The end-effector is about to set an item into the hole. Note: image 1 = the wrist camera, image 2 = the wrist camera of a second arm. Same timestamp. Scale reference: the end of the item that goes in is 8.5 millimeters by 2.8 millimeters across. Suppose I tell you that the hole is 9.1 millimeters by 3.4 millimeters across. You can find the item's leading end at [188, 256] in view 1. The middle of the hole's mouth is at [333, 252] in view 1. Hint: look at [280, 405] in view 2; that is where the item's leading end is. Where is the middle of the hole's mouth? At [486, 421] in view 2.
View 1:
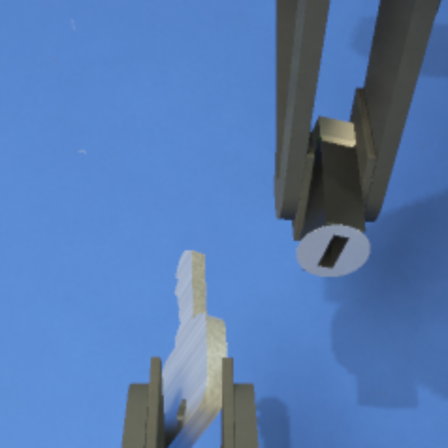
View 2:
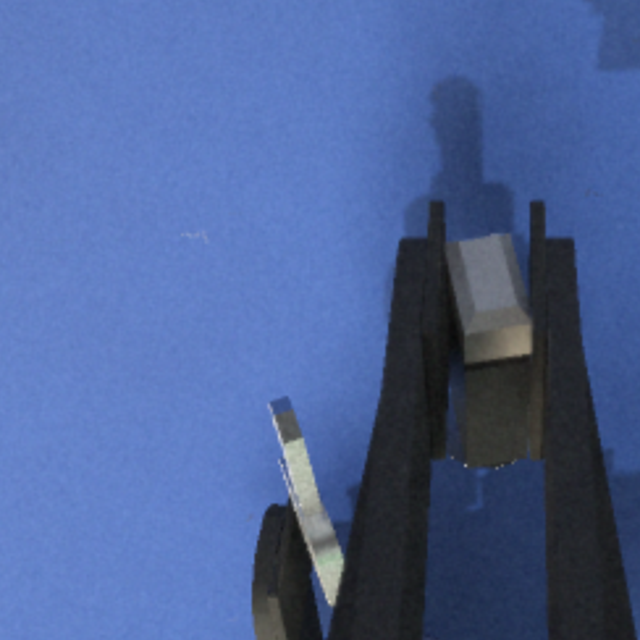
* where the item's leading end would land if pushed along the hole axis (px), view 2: [280, 404]
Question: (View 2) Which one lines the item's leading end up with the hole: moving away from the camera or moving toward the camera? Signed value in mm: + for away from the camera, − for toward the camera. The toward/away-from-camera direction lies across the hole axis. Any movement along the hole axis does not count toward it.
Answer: -7
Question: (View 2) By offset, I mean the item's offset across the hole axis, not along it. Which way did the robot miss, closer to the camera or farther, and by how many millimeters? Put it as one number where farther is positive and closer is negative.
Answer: +7 mm
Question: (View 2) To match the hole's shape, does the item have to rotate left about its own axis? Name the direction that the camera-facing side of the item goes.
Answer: yes
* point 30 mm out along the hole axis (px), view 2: [486, 522]
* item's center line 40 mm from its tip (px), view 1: [191, 418]
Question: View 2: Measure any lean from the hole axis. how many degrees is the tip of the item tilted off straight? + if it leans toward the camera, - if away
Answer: -5°
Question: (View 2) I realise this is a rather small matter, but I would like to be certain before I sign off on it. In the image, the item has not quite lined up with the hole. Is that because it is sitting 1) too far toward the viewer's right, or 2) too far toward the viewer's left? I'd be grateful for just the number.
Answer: 2
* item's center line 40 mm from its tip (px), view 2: [322, 552]
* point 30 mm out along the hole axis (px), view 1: [342, 376]
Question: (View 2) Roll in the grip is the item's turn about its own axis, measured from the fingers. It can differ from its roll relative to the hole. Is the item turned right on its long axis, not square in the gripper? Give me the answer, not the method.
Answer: yes
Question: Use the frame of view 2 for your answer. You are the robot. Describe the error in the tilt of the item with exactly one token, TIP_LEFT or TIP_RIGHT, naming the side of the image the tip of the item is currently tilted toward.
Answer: TIP_LEFT
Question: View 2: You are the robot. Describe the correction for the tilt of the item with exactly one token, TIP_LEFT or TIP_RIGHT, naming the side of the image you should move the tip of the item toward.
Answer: TIP_RIGHT
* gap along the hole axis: 0 mm
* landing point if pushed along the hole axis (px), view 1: [189, 255]
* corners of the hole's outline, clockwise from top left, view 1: [333, 234], [349, 237], [332, 268], [316, 265]
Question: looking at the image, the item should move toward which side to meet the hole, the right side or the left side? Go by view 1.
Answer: the right side
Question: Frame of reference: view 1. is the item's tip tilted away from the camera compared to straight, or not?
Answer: yes
